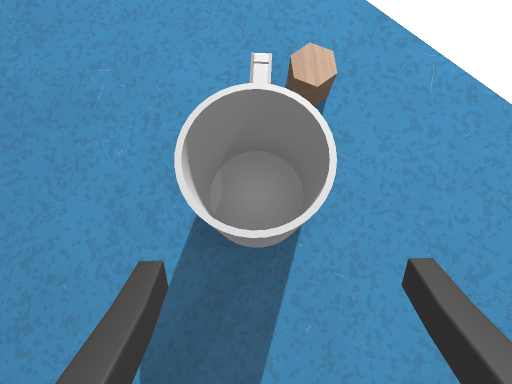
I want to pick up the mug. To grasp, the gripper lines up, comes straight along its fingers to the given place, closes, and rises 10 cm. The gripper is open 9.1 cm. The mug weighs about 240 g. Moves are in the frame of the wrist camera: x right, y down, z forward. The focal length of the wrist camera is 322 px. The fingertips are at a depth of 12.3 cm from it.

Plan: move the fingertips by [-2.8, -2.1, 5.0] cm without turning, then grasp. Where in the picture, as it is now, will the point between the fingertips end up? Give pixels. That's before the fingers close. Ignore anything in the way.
[224, 211]

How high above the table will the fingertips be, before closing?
7.8 cm

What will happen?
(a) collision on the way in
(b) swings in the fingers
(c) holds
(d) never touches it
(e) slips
a

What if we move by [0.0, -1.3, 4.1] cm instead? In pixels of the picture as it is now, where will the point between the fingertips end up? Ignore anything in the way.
[277, 227]
